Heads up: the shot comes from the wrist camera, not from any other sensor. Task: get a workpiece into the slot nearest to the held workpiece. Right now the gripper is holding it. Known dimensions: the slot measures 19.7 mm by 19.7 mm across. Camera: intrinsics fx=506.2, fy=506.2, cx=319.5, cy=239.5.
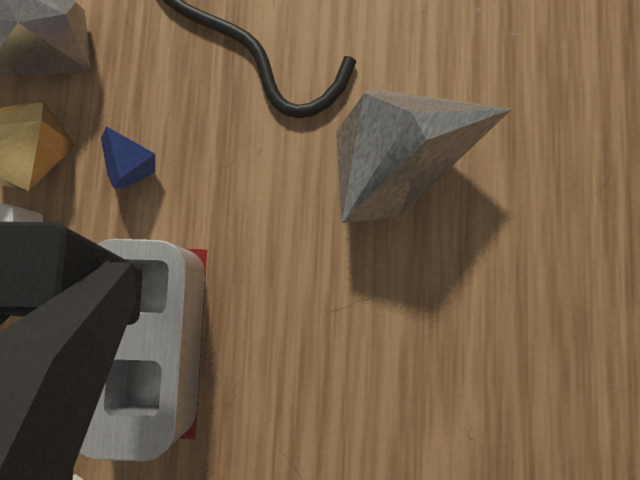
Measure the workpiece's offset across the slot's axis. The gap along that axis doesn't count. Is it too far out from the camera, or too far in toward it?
Too far in toward the camera, 3.2 mm.

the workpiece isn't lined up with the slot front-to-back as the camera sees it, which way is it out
forward, toward the camera

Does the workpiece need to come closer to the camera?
No.

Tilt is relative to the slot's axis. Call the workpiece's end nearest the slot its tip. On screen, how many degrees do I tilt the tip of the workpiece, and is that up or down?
5.4°, up

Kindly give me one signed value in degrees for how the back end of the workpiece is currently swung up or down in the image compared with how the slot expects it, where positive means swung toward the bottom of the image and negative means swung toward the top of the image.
-5.4°

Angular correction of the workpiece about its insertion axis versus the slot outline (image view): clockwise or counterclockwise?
clockwise

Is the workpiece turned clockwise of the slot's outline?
No.

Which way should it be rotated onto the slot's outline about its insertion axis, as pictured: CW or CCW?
CW

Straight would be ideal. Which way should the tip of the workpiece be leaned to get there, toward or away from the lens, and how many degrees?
Toward the lens, 2.8°

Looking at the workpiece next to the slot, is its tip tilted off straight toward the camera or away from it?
Its tip is tilted off away from the camera.

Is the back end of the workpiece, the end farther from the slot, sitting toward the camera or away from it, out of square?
Toward the camera

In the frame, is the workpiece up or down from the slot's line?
It's down from the line in the frame.
